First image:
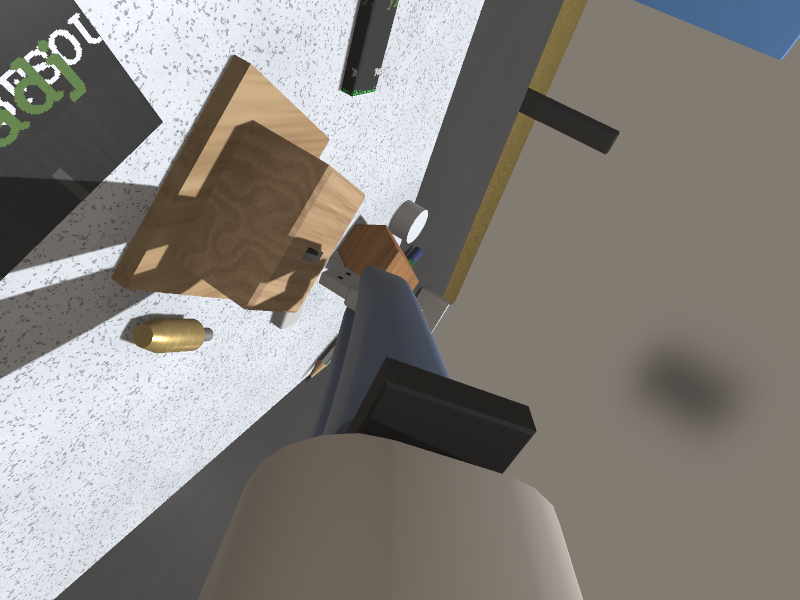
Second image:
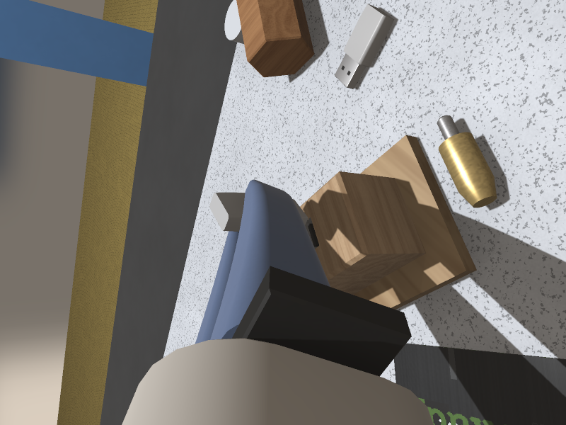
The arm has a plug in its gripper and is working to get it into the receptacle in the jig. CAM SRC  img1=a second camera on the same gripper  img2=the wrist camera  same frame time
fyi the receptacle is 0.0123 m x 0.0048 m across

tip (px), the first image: [329, 273]
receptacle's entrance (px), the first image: [312, 255]
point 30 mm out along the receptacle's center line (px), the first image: [384, 302]
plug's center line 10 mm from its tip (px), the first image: [352, 287]
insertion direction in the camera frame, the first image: [-0.82, -0.53, 0.24]
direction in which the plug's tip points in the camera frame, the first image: [-0.83, -0.50, 0.25]
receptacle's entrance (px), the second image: [311, 233]
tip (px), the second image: [299, 212]
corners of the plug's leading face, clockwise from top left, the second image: [294, 198], [308, 217], [304, 227], [290, 208]
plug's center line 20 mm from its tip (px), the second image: [254, 212]
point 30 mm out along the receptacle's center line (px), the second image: [245, 232]
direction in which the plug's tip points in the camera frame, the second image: [0.83, 0.02, 0.56]
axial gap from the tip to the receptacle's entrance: 5.3 mm
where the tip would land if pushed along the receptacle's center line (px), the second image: [310, 213]
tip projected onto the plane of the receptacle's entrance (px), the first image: [317, 265]

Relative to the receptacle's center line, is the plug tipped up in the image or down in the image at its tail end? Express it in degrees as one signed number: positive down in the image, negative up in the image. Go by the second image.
1

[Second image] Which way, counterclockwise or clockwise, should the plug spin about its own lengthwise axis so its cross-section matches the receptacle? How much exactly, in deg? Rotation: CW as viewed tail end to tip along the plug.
23° clockwise

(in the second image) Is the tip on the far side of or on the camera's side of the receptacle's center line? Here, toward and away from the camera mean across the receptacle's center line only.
far side

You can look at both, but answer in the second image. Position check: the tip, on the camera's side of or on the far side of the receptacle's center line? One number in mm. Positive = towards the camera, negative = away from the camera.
-1.2

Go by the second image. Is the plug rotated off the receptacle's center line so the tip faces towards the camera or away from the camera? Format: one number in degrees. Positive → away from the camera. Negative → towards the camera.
-1
